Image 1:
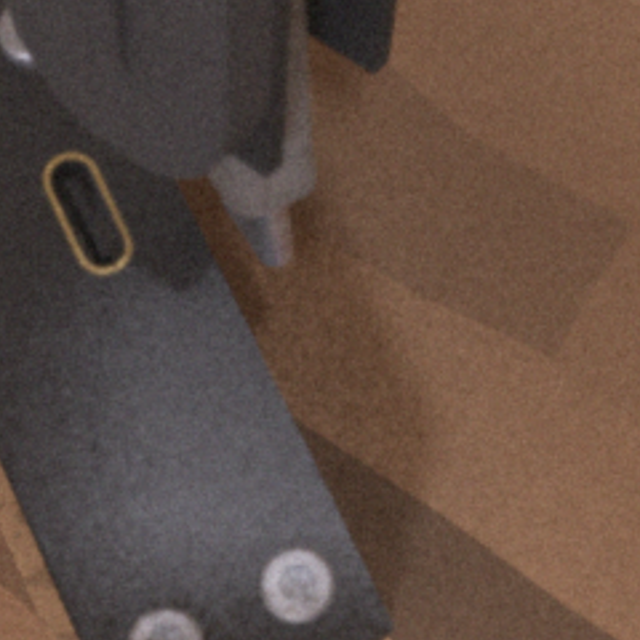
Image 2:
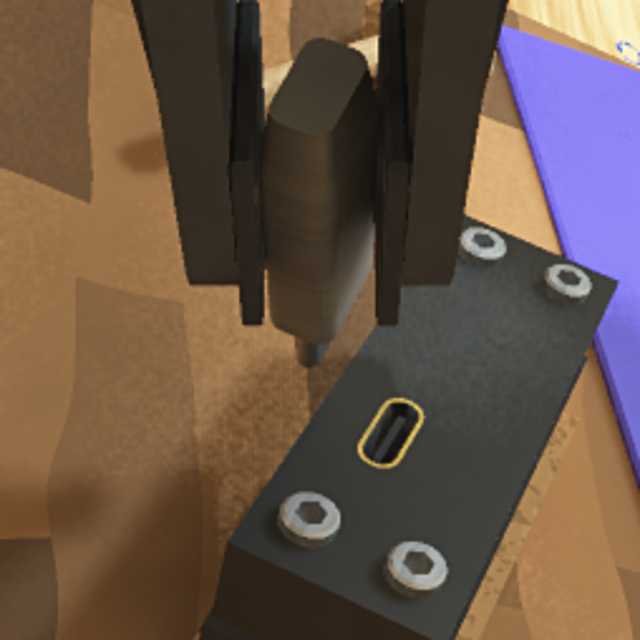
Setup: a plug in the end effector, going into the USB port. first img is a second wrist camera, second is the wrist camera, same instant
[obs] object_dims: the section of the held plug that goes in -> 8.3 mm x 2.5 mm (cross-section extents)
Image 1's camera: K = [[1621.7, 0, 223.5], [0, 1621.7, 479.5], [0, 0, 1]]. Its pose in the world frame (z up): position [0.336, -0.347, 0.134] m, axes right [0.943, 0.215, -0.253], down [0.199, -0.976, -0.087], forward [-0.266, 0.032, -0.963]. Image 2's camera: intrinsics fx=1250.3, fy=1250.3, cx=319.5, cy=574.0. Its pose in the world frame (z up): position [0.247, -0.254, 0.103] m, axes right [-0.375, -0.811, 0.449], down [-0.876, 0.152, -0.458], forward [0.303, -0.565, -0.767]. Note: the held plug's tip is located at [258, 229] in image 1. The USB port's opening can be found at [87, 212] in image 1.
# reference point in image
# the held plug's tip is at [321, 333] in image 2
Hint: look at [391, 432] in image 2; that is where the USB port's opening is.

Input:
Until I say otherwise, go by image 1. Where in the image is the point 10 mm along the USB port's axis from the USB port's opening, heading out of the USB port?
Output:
[77, 156]
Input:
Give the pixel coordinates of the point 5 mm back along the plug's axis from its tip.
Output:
[252, 180]
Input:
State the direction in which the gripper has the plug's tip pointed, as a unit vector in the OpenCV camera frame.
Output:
[0.10, 0.55, 0.83]
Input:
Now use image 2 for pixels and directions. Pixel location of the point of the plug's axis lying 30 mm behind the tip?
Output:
[318, 118]
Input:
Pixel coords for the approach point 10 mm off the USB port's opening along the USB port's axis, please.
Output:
[418, 351]
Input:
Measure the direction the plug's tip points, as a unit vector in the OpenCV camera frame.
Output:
[0.01, 0.34, 0.94]
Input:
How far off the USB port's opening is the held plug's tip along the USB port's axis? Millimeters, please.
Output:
1.5 mm
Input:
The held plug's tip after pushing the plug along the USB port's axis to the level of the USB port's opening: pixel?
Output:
[318, 345]
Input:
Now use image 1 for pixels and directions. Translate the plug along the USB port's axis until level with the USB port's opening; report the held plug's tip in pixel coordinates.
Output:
[257, 237]
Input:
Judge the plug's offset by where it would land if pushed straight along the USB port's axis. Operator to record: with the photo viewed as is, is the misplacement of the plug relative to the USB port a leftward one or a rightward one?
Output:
Rightward
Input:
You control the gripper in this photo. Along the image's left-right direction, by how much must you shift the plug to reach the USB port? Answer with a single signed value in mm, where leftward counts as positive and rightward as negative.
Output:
+12.3 mm
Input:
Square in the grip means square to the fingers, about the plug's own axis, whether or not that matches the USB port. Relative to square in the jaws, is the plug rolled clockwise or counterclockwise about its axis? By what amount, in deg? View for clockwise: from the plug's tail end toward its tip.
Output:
clockwise, 25 deg
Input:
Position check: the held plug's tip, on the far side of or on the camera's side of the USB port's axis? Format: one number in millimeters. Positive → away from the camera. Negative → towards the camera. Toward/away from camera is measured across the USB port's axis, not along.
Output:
-2.3
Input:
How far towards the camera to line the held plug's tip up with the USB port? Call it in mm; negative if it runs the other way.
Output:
-2.3
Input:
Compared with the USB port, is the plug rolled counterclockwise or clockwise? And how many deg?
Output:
counterclockwise, 1 deg
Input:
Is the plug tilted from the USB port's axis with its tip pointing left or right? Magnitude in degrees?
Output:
right, 6 deg
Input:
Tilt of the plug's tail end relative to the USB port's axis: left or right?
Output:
left
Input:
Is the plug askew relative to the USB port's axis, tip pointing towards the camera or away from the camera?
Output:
towards
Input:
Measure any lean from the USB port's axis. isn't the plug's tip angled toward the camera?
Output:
yes
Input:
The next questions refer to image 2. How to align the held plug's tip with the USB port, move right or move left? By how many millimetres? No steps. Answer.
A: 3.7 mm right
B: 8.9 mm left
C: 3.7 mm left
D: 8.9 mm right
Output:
D
